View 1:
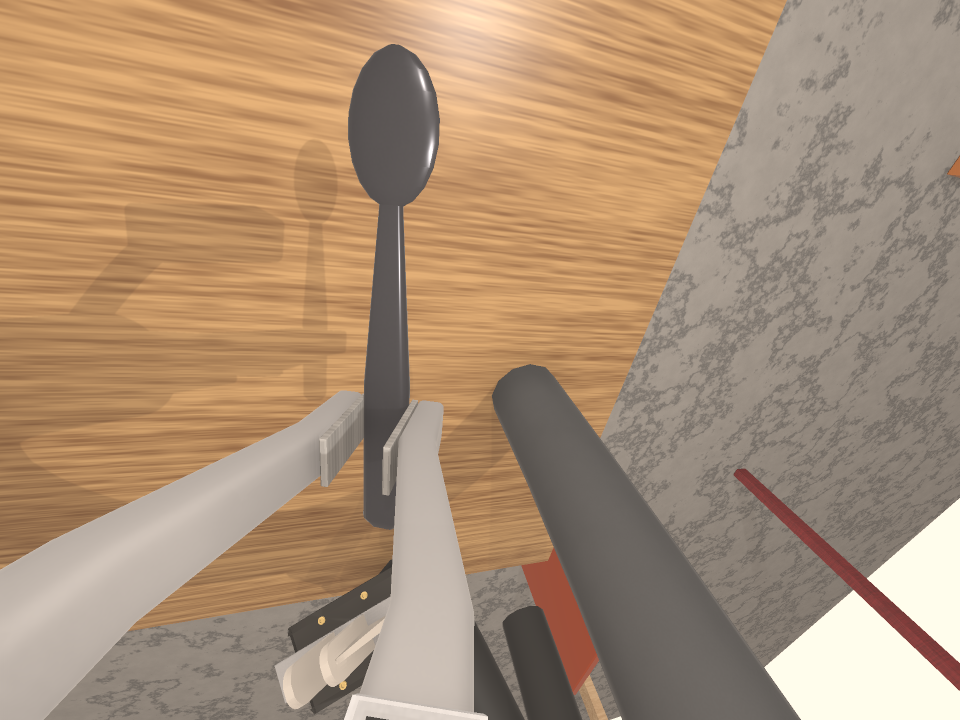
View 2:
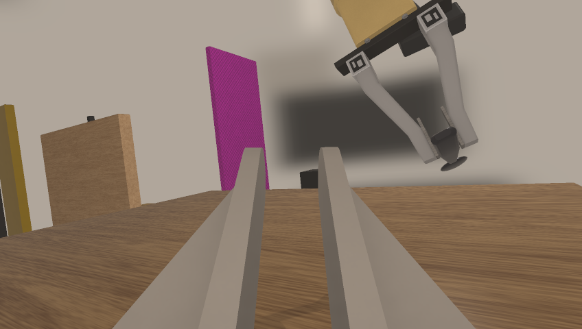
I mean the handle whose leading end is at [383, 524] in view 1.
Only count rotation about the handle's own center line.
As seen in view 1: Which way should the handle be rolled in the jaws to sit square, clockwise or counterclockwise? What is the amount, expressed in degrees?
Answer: Counterclockwise, 5°
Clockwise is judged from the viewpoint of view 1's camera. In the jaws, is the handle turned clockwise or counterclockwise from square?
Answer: Clockwise
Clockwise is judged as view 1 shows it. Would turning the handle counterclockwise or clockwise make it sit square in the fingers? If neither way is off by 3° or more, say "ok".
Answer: Counterclockwise
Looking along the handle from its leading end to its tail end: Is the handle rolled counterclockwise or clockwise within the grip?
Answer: Counterclockwise
